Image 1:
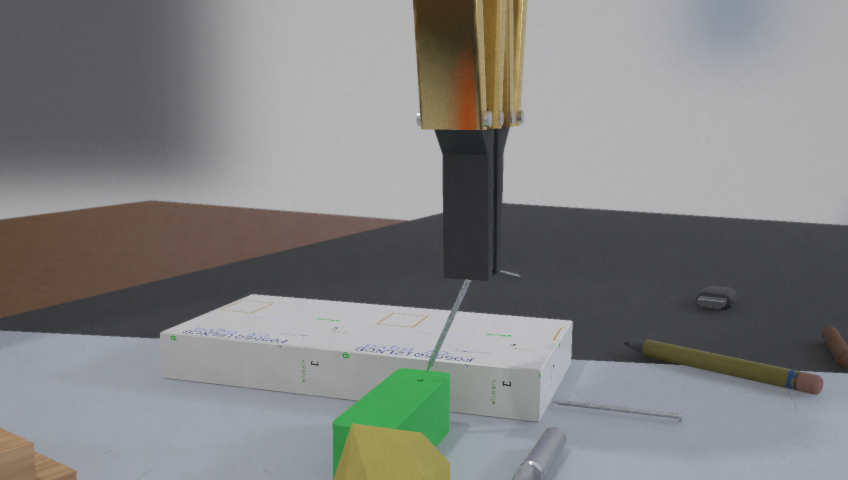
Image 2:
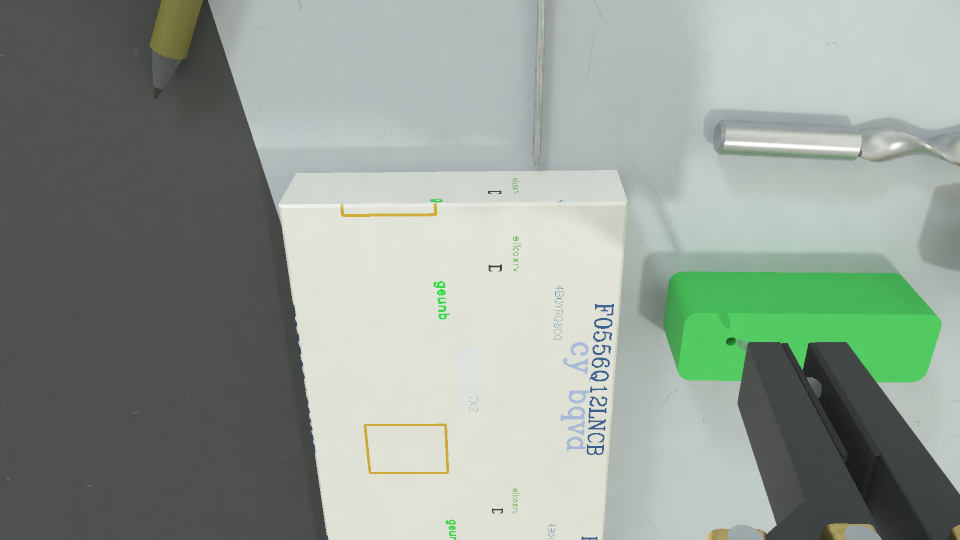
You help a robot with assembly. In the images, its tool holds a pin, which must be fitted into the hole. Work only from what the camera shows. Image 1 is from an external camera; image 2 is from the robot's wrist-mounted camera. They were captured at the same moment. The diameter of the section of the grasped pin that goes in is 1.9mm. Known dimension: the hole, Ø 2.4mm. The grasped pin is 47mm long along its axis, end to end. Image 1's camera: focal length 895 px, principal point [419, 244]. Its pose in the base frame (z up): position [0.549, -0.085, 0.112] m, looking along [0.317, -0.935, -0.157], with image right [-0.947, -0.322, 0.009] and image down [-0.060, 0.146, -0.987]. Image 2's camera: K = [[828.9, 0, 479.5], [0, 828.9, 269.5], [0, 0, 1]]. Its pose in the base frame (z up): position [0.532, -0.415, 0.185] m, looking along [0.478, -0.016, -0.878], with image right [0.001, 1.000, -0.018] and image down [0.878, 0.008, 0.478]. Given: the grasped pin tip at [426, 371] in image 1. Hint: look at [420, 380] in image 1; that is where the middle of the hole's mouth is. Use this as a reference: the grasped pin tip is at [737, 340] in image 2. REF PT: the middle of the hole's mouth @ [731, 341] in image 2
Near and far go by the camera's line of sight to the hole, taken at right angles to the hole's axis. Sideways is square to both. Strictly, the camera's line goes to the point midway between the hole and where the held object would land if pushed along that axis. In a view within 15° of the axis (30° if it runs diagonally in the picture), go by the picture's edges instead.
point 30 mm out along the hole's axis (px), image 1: [420, 292]
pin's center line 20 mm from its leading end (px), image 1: [450, 319]
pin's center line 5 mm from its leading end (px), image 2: [743, 344]
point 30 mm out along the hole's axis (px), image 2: [767, 422]
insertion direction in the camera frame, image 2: [0.02, -0.48, 0.88]
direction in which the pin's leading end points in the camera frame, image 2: [0.03, -0.10, 0.99]
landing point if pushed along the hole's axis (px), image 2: [733, 332]
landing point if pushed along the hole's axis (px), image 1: [426, 381]
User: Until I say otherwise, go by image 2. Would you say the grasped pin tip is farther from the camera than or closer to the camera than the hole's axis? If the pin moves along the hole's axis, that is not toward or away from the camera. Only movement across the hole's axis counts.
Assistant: closer
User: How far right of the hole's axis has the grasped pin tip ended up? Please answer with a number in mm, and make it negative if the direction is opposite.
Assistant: 1.3
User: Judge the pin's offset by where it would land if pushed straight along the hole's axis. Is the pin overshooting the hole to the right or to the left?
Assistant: right
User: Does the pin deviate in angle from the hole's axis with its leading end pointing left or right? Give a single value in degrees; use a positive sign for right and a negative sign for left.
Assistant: -10
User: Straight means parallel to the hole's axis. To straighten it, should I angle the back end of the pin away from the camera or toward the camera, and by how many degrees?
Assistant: Away from the camera, 21 degrees
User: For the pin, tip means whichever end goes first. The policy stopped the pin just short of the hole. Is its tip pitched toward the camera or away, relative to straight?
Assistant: Its tip is pitched away from the camera.
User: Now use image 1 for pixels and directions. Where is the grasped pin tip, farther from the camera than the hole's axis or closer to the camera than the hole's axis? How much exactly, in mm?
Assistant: 1.0 mm closer
